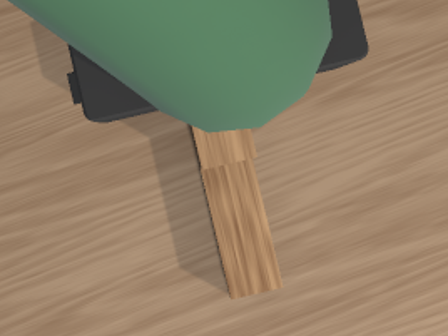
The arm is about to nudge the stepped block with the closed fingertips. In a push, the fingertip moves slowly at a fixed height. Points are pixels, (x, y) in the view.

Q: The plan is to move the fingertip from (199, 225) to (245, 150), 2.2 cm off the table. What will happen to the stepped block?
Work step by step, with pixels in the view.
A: In the view, it goes mostly up.
The center of mass is at (229, 175).
The push's line passes through the center of mass.
Pushing up, through the center of mass, slides it with almost no turn.
Answer: It slides along with almost no turn.
